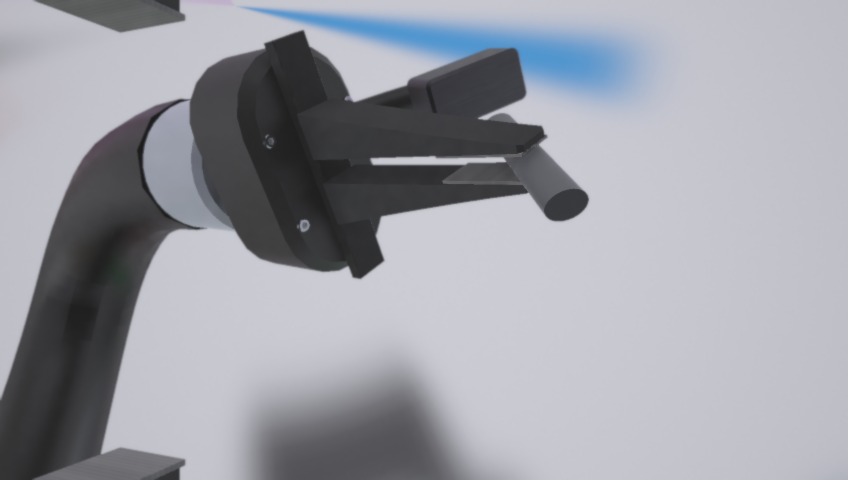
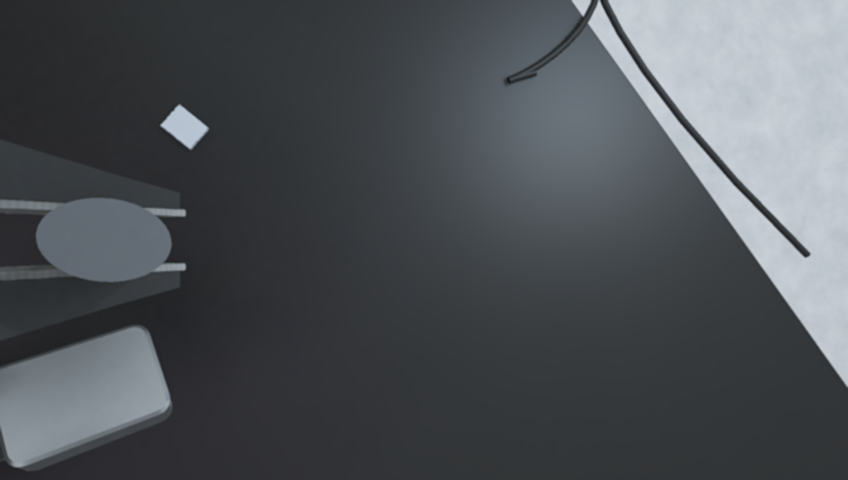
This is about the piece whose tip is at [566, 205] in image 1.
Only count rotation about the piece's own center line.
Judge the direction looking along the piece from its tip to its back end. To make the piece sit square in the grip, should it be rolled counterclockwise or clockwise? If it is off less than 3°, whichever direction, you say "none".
Clockwise
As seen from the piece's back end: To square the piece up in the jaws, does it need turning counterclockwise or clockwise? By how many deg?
6° counterclockwise
